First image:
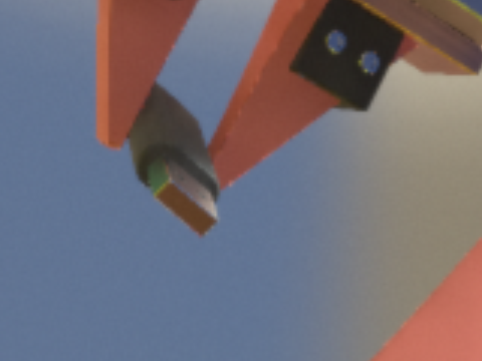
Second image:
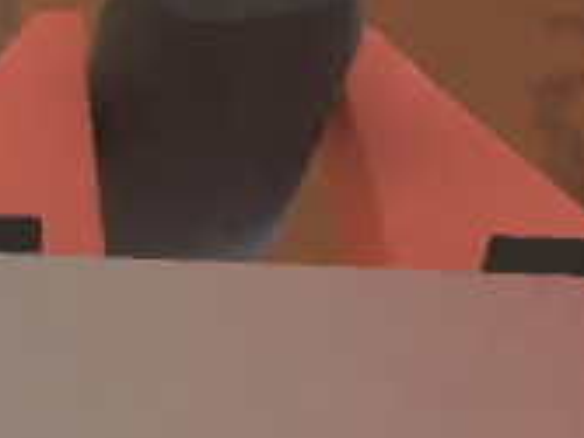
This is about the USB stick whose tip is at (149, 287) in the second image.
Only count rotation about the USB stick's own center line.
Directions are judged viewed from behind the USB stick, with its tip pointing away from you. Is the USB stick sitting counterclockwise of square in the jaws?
Yes
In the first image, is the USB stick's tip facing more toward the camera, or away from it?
Toward
